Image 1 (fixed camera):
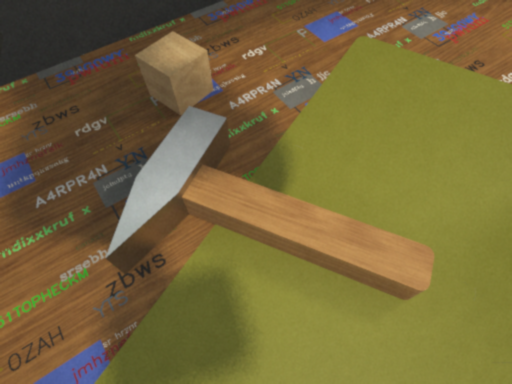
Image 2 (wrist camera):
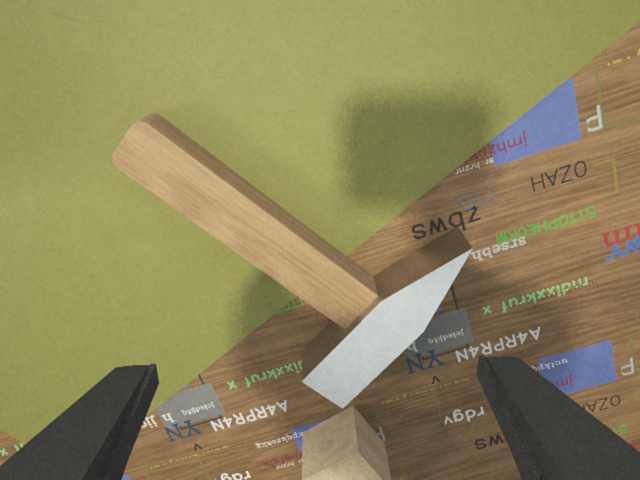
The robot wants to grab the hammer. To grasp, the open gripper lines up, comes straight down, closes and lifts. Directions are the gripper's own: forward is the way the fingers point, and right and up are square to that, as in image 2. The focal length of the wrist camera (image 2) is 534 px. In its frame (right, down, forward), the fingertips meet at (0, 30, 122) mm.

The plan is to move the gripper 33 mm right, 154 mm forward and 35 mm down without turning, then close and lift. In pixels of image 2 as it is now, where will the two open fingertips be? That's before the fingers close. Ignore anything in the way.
(308, 241) and (449, 238)

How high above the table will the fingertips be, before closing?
12 mm

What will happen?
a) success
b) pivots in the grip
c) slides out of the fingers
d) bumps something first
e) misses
d

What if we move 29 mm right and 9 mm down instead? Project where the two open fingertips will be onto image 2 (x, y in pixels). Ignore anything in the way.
(288, 401) and (597, 393)

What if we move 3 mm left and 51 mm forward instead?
(191, 272) and (422, 267)
